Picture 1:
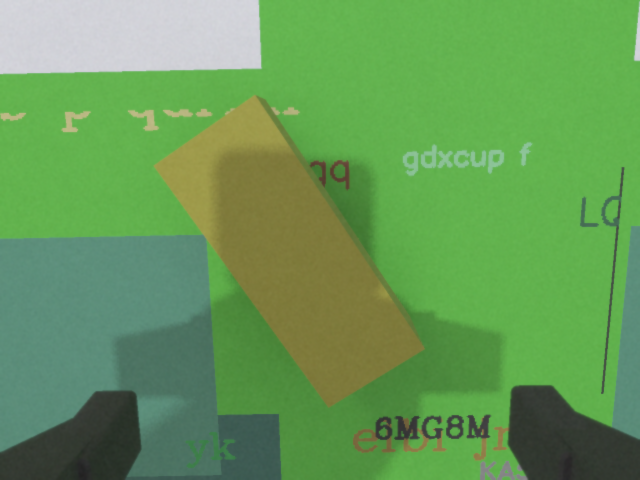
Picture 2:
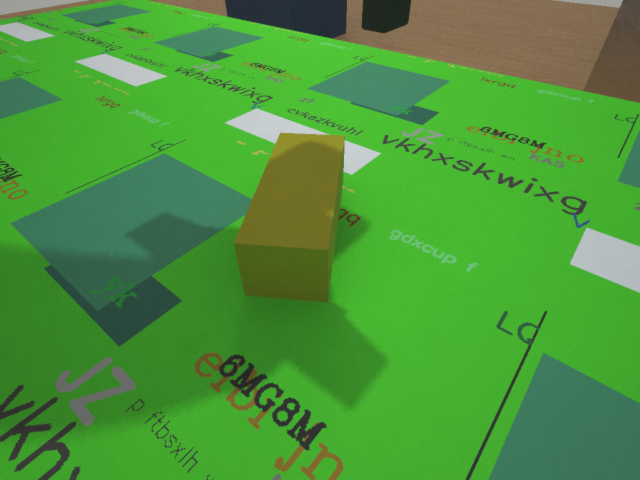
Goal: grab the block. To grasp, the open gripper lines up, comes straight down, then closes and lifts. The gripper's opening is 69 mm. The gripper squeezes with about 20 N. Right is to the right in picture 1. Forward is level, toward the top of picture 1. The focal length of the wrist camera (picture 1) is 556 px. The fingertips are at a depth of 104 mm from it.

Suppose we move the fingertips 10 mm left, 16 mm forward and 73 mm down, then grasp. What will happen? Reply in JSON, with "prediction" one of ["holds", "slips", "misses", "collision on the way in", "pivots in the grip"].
{"prediction": "misses"}

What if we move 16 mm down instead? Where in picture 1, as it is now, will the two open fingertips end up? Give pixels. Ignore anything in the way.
(163, 382) and (483, 378)

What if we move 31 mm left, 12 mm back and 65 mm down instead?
(109, 344) and (334, 341)
